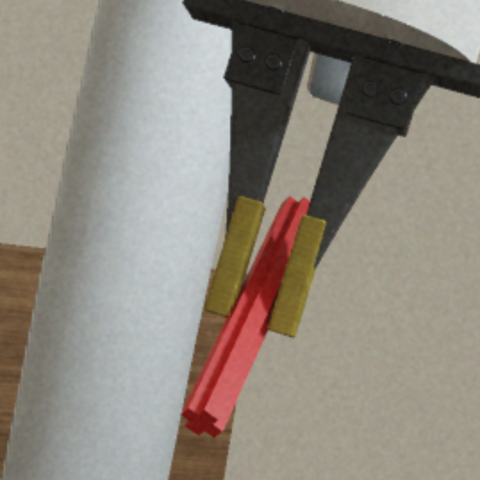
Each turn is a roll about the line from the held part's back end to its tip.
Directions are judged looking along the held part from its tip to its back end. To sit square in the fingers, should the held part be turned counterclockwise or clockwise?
counterclockwise
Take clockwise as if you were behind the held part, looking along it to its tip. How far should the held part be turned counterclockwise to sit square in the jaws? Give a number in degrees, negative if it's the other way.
-26
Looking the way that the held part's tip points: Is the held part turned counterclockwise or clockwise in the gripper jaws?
counterclockwise
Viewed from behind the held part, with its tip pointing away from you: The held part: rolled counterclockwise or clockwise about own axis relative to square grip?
counterclockwise
